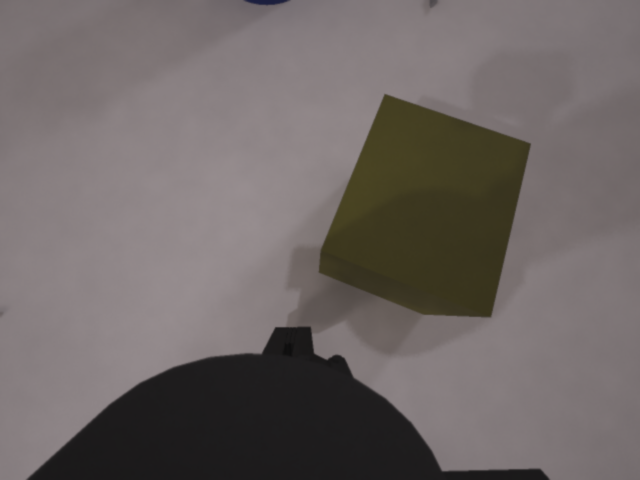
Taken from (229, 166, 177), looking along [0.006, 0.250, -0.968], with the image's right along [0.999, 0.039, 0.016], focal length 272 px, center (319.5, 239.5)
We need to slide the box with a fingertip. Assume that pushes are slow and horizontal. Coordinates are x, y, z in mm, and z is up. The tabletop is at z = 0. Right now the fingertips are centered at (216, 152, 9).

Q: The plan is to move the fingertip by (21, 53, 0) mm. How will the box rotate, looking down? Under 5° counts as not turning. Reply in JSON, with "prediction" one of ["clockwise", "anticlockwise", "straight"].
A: {"prediction": "clockwise"}
